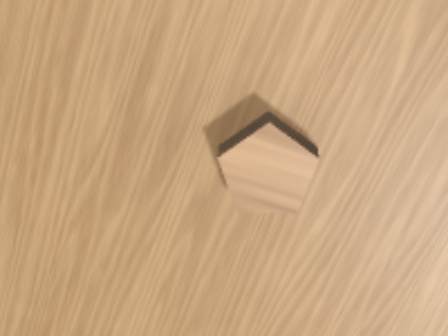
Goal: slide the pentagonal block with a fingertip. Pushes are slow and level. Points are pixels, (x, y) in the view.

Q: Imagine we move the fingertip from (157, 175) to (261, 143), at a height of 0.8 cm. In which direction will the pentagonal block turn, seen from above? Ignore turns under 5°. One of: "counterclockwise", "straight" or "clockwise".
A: clockwise

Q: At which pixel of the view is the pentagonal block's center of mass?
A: (268, 167)

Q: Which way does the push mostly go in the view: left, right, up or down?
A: right
